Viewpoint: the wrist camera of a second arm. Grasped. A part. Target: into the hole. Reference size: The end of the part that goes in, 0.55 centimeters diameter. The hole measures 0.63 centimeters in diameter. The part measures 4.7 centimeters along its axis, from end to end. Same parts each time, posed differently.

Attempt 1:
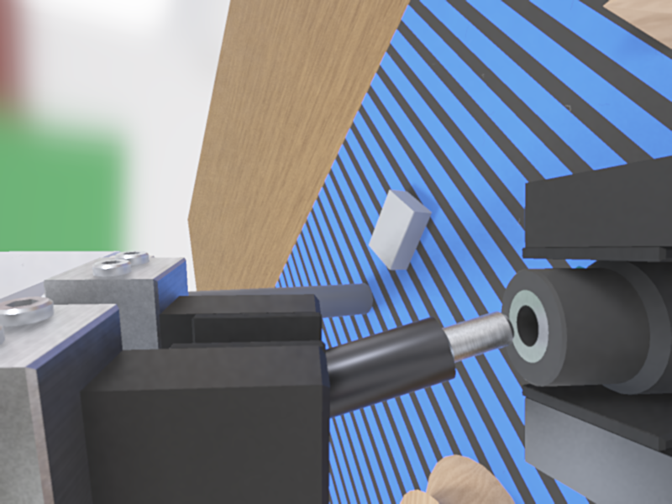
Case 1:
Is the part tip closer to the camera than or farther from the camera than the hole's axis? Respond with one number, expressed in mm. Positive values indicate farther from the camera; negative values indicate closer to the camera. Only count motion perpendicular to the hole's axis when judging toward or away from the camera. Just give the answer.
2
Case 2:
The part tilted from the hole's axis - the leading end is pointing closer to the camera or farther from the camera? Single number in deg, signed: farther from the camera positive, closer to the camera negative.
-4
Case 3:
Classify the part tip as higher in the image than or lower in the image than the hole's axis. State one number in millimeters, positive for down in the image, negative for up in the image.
0
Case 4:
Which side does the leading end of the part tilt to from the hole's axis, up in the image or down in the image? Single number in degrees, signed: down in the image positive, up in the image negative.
-16
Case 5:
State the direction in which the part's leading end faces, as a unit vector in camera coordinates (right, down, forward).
[0.96, -0.28, 0.06]
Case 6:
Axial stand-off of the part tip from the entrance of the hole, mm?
2 mm

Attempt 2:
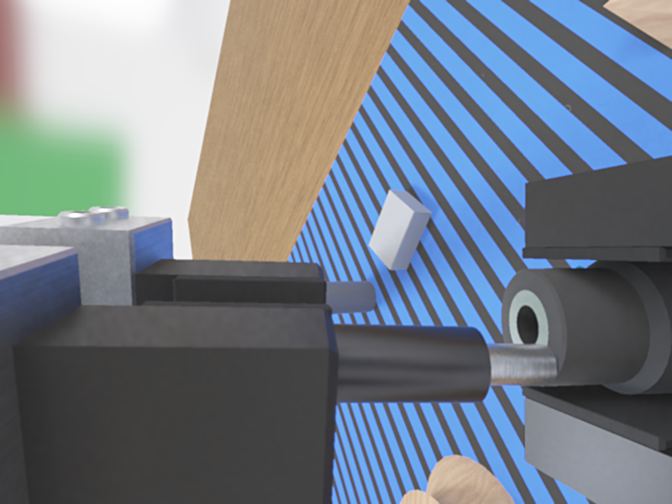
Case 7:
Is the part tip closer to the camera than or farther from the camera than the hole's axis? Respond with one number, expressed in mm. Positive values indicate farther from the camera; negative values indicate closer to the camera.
-5
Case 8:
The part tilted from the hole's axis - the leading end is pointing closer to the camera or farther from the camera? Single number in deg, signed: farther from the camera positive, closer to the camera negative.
3
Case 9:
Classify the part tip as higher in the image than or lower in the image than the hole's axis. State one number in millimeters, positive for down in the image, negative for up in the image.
6
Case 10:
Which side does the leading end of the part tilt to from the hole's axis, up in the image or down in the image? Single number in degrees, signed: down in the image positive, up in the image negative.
2
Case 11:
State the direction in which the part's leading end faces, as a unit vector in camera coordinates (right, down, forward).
[0.99, 0.04, 0.12]
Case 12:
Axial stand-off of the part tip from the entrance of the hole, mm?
0 mm

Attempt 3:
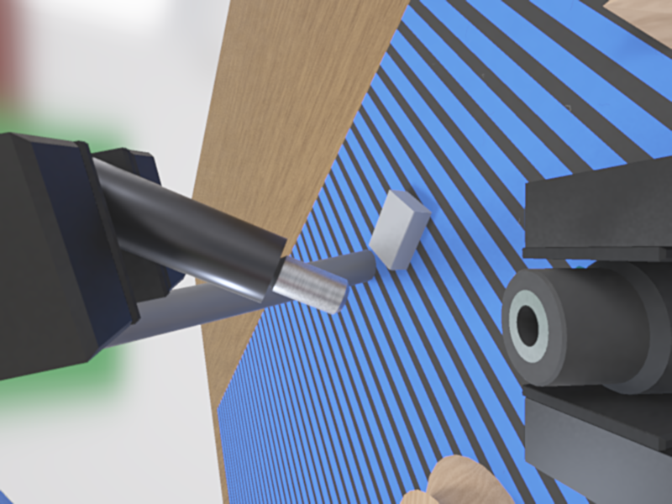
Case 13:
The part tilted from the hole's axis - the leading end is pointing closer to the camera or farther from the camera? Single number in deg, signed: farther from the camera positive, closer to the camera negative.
8
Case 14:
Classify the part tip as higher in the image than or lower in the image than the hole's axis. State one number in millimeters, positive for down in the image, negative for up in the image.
-4
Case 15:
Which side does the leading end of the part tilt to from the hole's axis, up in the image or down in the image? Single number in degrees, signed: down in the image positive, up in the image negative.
22
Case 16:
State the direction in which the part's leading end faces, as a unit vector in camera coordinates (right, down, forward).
[0.91, 0.38, 0.15]
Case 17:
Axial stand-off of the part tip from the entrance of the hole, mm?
28 mm

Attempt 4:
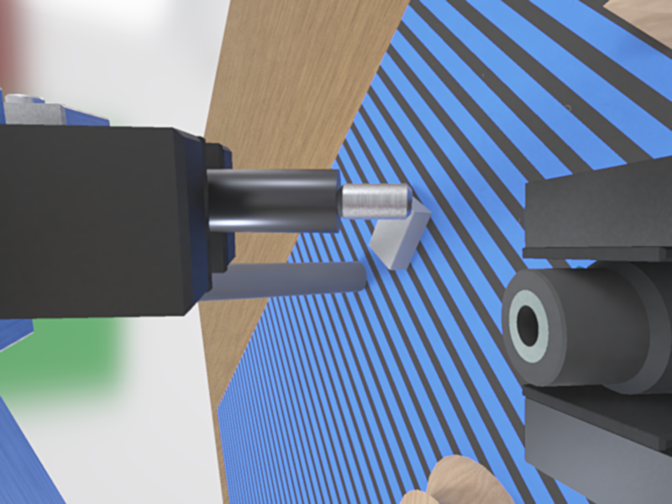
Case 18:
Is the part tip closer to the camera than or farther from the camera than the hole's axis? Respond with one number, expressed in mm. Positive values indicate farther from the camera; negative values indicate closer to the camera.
1
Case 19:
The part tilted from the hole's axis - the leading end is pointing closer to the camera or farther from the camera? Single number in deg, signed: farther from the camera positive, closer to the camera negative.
-10
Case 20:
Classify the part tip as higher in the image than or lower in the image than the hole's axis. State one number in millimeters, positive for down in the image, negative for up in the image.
-19
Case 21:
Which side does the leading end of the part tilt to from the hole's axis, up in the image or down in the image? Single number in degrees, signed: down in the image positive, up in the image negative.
2
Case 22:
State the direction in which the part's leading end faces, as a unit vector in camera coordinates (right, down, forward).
[1.00, 0.02, -0.10]
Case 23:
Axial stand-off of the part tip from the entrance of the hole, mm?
18 mm

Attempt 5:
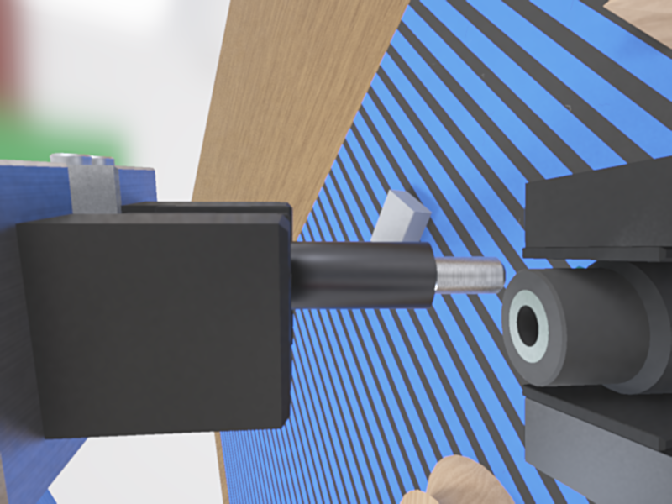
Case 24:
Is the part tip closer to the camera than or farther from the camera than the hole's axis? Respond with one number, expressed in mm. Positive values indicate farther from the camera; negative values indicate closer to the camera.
-2
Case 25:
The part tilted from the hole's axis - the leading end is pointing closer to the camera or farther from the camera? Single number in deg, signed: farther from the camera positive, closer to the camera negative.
-2
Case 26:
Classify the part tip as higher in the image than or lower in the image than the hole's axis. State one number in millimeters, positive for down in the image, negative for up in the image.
-8
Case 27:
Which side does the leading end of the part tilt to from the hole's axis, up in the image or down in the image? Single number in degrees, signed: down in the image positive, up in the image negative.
1
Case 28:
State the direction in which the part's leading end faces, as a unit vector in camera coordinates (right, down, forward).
[1.00, 0.00, 0.04]
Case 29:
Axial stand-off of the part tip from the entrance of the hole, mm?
5 mm

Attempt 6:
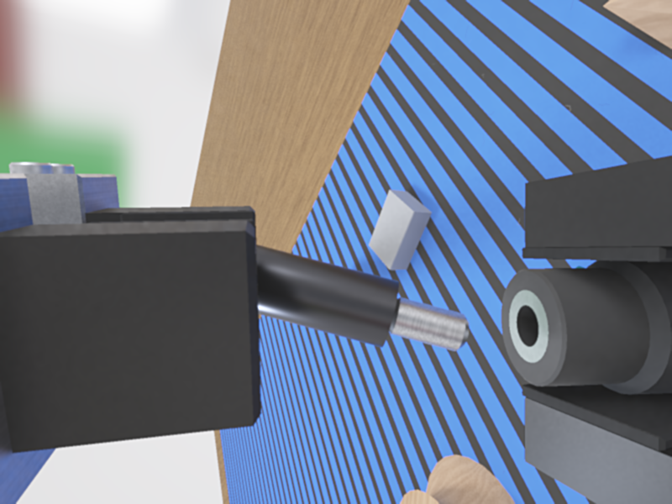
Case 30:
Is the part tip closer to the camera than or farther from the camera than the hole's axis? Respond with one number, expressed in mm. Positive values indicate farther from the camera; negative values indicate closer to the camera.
-2
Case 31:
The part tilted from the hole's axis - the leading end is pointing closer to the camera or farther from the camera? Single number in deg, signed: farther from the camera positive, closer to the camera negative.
-5
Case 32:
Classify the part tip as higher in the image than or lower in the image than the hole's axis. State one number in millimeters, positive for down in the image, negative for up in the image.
1
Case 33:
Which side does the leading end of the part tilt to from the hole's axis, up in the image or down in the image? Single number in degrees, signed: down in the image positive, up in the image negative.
16
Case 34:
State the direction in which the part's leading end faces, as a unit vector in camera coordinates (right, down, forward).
[0.97, 0.25, -0.06]
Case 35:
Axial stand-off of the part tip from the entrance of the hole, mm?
11 mm

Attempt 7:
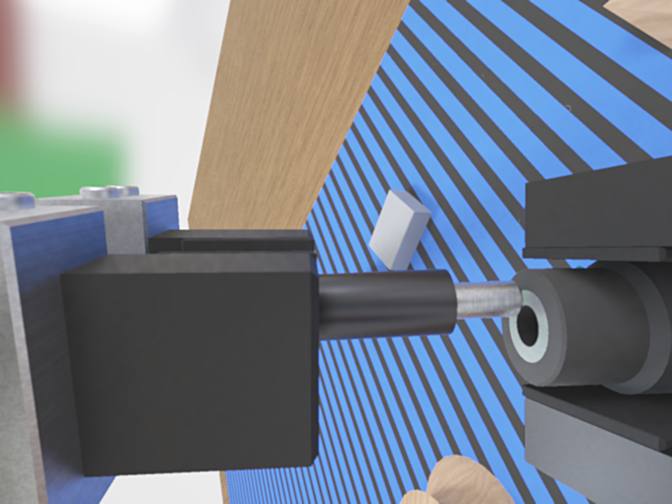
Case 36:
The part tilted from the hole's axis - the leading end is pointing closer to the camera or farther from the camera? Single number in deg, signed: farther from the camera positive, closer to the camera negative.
-2
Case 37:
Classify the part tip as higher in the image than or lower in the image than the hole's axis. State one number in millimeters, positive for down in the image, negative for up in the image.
-4
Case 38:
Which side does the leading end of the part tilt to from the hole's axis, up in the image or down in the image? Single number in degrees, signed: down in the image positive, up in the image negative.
-2
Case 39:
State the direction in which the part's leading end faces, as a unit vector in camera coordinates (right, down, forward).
[1.00, -0.04, 0.05]
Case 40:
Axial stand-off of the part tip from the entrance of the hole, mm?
1 mm

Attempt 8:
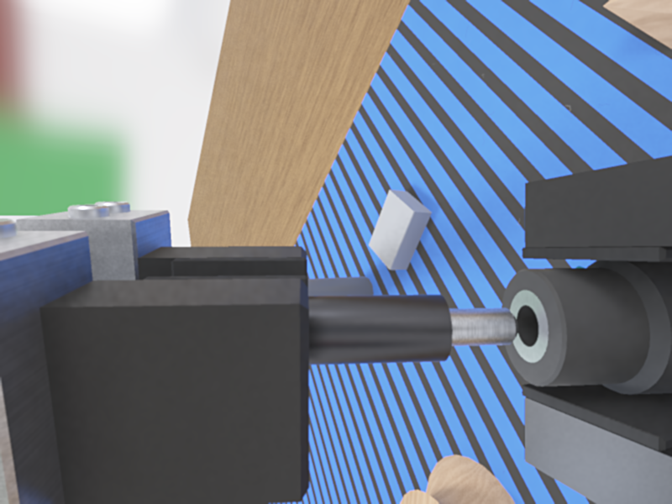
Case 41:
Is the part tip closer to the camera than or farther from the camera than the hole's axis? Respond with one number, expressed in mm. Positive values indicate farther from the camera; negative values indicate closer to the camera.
0
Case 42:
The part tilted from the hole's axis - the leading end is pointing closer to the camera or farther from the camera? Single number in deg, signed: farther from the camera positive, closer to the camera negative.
0
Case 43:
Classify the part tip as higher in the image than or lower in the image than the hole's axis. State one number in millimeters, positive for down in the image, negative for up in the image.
0
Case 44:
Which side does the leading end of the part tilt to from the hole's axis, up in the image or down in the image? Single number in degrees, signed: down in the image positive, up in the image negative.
0
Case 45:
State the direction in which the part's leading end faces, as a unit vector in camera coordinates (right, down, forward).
[1.00, 0.00, 0.08]
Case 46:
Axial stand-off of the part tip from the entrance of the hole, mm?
3 mm
